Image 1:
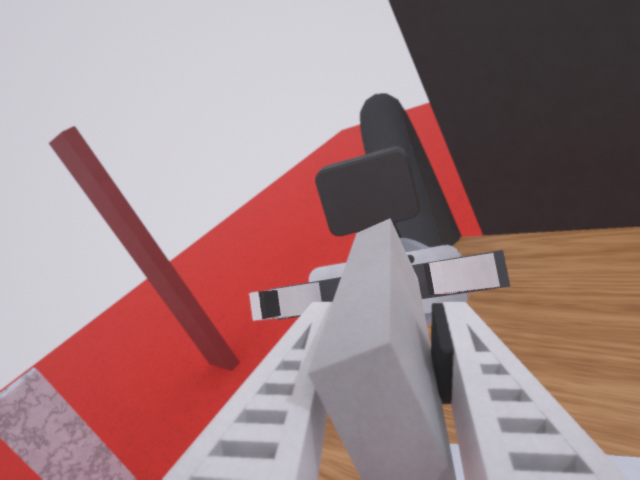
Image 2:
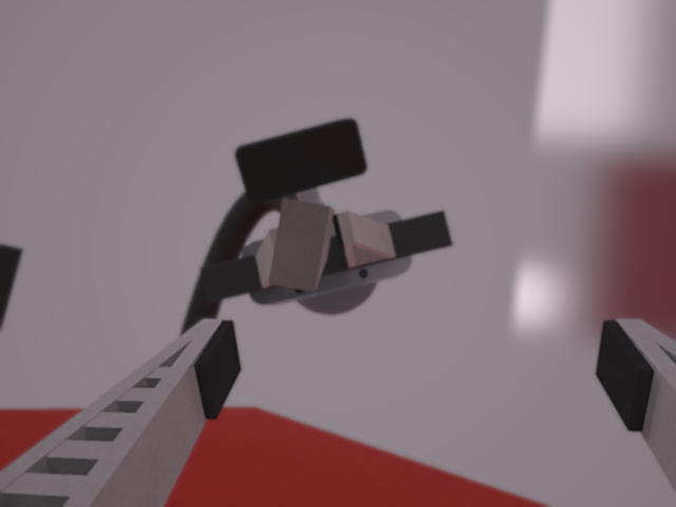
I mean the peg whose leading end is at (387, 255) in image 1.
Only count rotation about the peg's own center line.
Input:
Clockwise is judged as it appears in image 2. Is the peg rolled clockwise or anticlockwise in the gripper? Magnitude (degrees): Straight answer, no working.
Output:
clockwise, 23°
